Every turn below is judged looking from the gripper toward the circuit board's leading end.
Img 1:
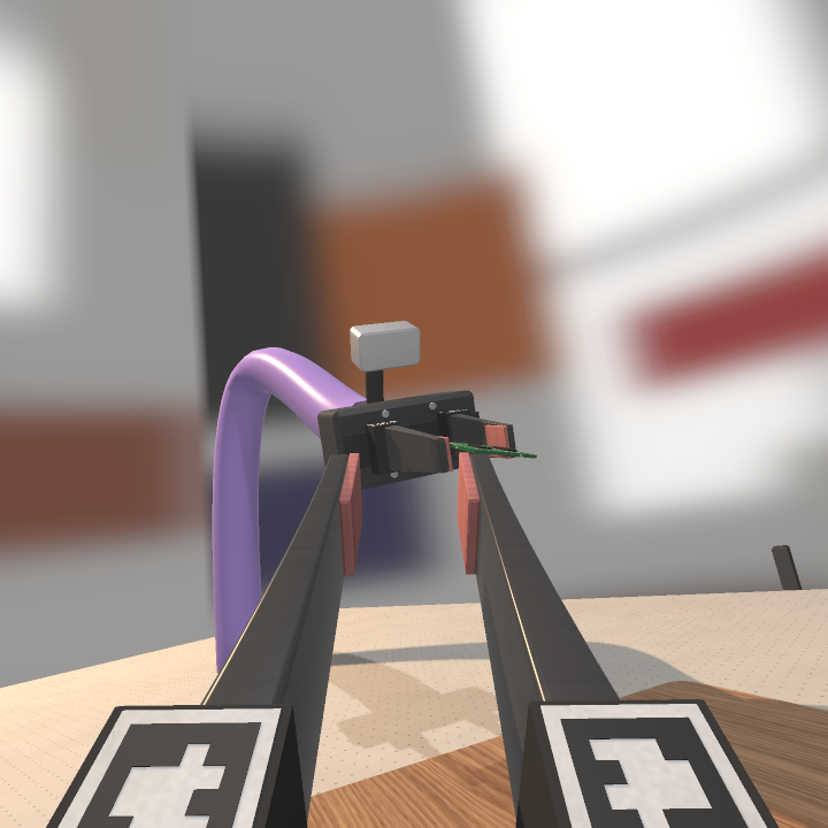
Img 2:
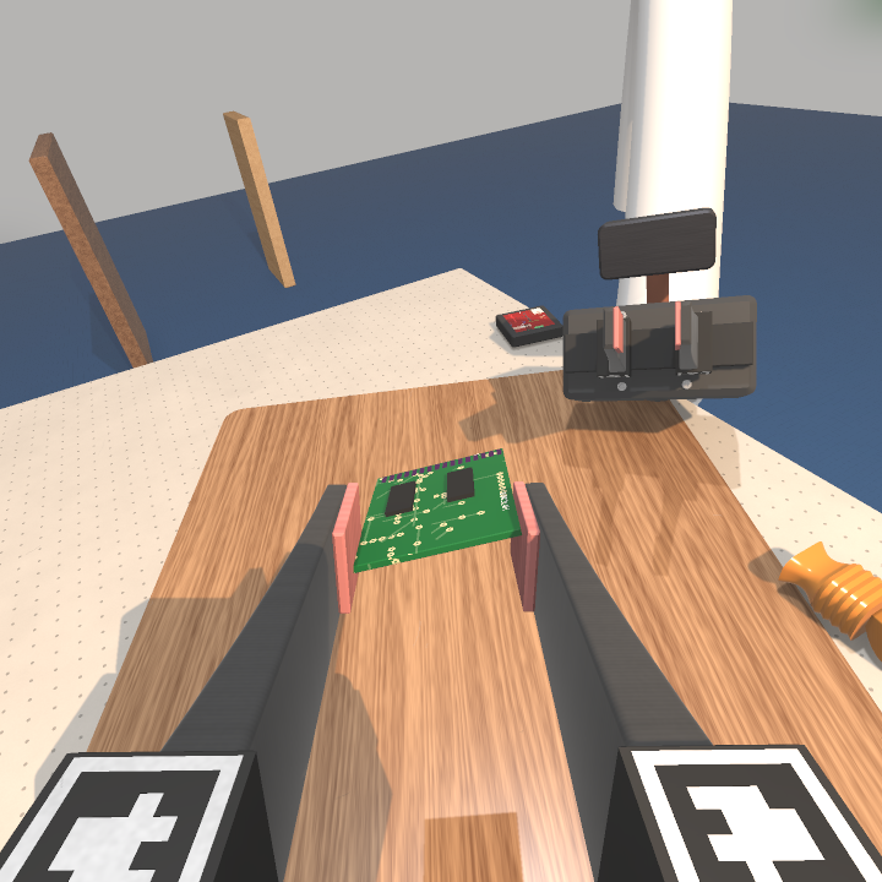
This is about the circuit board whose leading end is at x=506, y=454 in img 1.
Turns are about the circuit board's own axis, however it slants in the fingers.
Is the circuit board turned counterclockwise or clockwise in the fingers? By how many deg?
Counterclockwise, 15°
